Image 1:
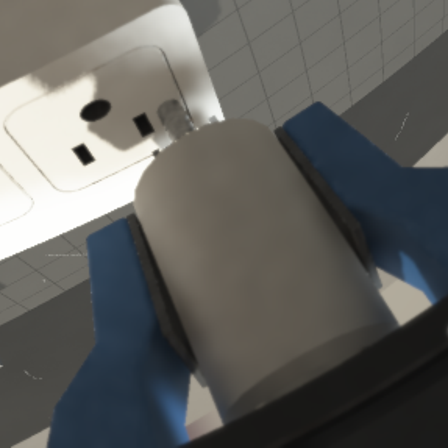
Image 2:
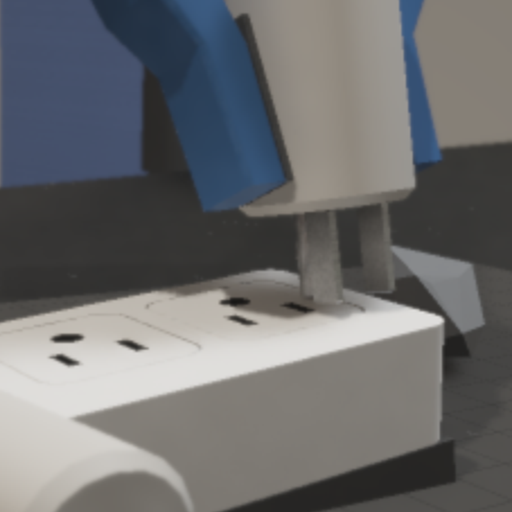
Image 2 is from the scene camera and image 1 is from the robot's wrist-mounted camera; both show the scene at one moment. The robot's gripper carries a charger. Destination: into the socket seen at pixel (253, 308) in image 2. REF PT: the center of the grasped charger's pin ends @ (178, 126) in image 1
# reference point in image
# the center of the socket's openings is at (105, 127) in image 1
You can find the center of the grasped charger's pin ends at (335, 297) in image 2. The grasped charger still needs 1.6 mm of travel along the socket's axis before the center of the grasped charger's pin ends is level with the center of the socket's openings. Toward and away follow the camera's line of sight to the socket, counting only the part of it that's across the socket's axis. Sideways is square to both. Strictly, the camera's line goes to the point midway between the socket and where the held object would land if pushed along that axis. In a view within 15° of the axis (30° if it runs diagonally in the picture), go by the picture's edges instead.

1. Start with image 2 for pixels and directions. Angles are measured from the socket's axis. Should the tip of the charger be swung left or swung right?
It should be swung left.
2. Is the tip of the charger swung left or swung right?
It's swung right.
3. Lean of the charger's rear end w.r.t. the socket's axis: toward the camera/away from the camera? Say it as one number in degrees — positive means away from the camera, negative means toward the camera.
9
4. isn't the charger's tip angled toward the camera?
yes
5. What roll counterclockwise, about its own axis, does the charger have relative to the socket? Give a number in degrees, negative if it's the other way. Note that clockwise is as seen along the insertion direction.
4
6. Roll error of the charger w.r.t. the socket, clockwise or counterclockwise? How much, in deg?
Counterclockwise, 4°
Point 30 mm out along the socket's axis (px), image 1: (163, 265)
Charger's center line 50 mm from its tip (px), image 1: (293, 339)
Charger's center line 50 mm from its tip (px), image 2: (306, 12)
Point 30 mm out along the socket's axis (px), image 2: (249, 141)
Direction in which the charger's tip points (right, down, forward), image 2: [0.12, 0.97, 0.20]
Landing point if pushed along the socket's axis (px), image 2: (335, 305)
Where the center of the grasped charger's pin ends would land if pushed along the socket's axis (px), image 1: (175, 120)
